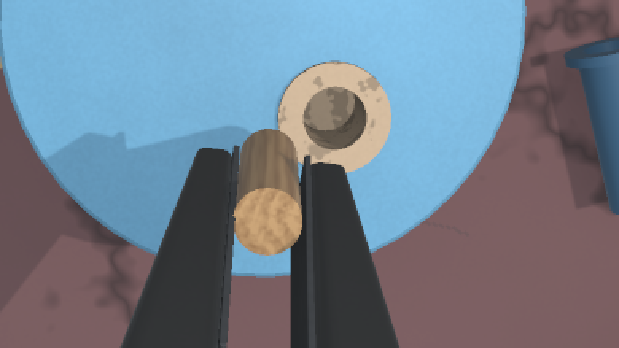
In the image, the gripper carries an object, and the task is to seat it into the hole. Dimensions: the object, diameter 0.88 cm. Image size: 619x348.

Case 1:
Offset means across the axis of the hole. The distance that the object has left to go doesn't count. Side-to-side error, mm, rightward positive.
-11 mm
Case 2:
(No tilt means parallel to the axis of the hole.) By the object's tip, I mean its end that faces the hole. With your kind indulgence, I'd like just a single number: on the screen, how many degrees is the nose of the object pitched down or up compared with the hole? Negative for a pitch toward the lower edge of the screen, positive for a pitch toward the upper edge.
+2°
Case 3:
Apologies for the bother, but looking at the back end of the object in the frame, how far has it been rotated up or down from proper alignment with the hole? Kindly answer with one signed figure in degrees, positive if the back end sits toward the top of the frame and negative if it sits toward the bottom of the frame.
-2°
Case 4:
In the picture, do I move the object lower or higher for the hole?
Move it higher in the picture.
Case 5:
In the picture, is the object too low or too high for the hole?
It's too low in the picture.
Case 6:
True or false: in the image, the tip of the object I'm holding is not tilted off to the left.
True
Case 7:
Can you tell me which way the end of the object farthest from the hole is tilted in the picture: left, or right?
Left
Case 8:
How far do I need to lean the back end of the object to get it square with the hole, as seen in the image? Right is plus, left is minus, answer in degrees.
3°
